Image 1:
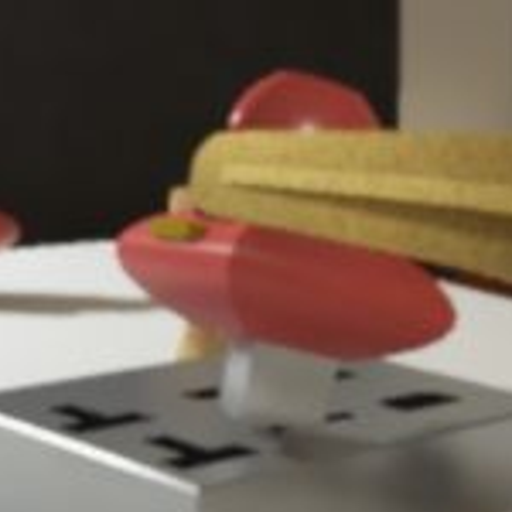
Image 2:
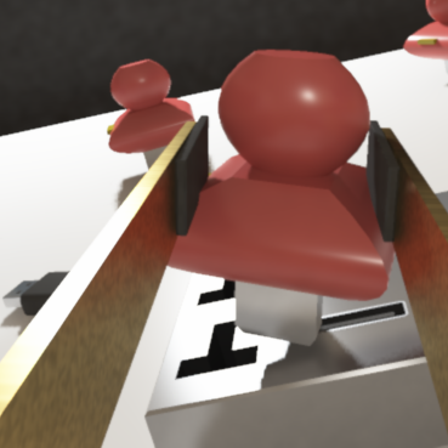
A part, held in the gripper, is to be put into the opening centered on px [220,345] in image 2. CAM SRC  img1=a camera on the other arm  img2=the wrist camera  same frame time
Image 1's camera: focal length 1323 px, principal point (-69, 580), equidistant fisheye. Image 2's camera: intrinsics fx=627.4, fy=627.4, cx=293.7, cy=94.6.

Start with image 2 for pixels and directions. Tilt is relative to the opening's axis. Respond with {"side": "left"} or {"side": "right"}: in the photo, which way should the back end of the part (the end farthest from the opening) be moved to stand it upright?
{"side": "left"}
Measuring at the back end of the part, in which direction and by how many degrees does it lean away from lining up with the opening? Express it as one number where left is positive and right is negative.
-14.8°
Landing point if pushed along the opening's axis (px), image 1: (253, 435)
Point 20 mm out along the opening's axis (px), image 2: (199, 272)
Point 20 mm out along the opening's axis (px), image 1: (189, 339)
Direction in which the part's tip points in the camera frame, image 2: [-0.03, 0.97, 0.23]
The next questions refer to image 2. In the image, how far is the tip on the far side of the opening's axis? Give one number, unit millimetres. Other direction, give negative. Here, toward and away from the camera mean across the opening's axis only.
-4.0
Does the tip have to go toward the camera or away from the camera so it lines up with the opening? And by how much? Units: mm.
Away, 4.0 mm
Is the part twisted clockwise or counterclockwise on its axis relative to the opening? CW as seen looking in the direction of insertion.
Clockwise
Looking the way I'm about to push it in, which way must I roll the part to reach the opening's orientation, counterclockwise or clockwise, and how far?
Counterclockwise, 14.0°.
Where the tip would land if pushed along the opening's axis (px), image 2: (288, 331)
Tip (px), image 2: (285, 320)
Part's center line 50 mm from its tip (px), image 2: (292, 118)
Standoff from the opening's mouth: 3.2 mm
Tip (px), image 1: (254, 418)
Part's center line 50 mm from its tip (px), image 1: (308, 157)
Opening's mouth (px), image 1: (187, 449)
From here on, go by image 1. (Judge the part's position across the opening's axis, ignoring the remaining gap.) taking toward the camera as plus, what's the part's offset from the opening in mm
-11.6 mm
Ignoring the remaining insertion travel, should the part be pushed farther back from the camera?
No.
